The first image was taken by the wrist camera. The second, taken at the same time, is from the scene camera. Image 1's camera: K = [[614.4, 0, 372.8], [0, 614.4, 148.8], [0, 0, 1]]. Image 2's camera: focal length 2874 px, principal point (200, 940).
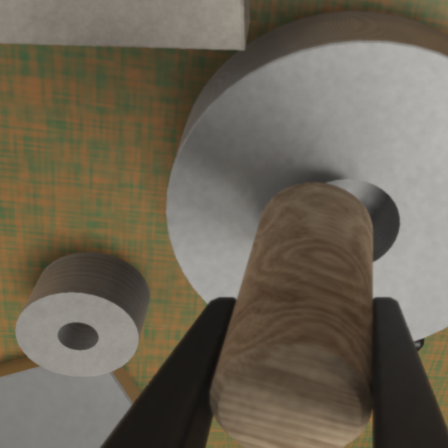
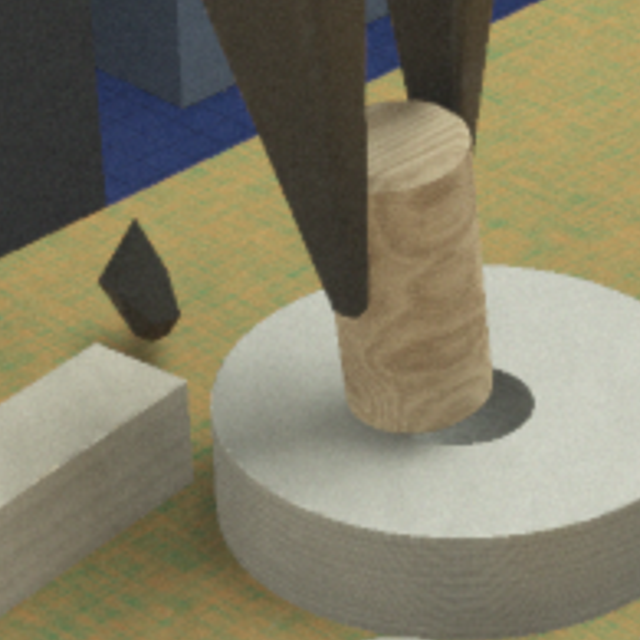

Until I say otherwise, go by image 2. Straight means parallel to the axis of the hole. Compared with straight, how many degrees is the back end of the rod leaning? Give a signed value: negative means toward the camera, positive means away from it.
-5°

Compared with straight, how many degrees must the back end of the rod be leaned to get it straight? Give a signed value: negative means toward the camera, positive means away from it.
+5°

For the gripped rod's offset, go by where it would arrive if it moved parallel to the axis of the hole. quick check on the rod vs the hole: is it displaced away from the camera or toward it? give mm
toward the camera, 4 mm

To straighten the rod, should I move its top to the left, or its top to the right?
Top to the right

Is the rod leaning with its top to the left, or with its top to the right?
Top to the left

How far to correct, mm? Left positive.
-8 mm

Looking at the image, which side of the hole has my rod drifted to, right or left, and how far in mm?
Left, 8 mm

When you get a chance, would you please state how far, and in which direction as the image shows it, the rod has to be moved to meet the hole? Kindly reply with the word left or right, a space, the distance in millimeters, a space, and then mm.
right 8 mm
